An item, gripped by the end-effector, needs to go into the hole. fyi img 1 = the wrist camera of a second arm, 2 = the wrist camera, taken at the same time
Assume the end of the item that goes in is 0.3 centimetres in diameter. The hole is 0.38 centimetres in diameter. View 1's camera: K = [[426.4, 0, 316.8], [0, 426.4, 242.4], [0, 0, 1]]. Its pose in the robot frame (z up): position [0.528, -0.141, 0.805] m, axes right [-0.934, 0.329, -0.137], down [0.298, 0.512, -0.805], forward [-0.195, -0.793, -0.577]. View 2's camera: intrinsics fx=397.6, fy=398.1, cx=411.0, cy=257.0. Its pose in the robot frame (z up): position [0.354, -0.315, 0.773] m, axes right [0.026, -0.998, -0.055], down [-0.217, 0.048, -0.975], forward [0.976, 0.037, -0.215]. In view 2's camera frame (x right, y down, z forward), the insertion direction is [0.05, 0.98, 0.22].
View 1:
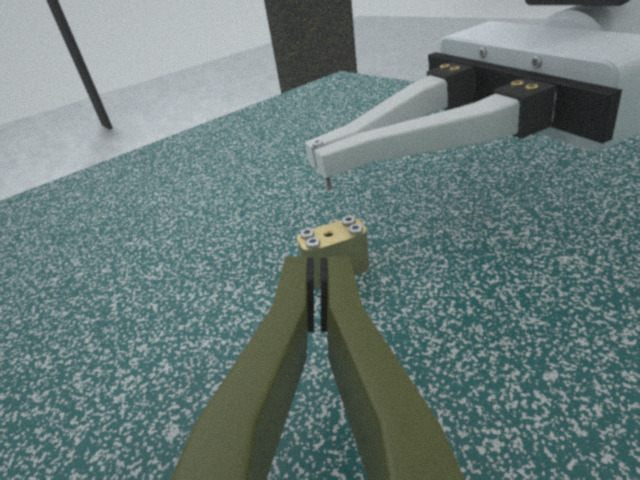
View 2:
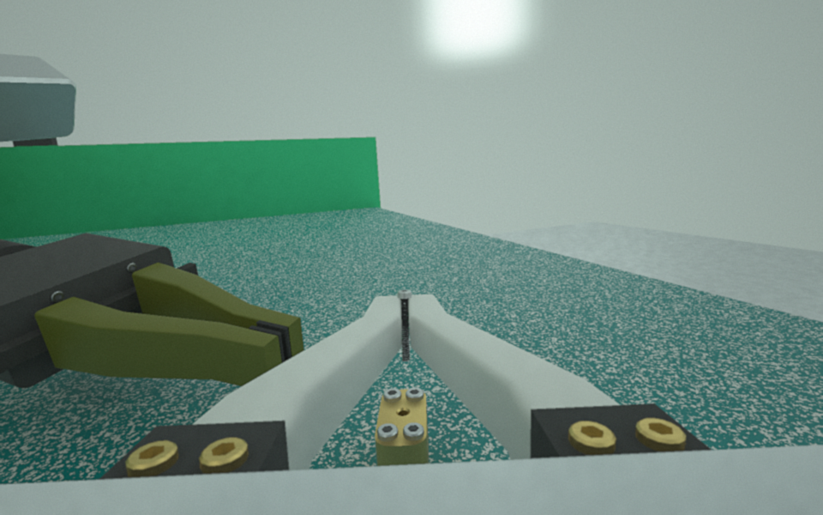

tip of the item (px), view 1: [329, 189]
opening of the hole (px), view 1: [328, 234]
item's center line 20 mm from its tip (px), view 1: [319, 149]
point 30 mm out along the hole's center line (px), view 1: [320, 178]
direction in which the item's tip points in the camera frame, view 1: [0.25, 0.78, 0.57]
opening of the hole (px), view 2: [403, 411]
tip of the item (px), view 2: [405, 360]
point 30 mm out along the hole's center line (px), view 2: [397, 333]
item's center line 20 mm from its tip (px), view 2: [404, 301]
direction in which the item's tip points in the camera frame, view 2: [0.02, 0.99, 0.11]
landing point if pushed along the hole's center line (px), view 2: [409, 419]
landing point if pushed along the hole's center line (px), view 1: [335, 228]
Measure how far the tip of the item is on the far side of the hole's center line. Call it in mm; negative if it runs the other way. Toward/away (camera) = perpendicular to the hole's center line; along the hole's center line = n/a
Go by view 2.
-4.6
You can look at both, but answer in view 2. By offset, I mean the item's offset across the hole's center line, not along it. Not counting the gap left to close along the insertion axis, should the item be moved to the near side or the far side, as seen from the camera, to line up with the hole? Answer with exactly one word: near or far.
far
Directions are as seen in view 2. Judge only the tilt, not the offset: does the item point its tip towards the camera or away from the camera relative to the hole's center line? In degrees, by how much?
towards, 6.3°
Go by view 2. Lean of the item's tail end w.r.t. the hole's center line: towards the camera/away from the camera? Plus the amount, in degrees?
away, 6.3°
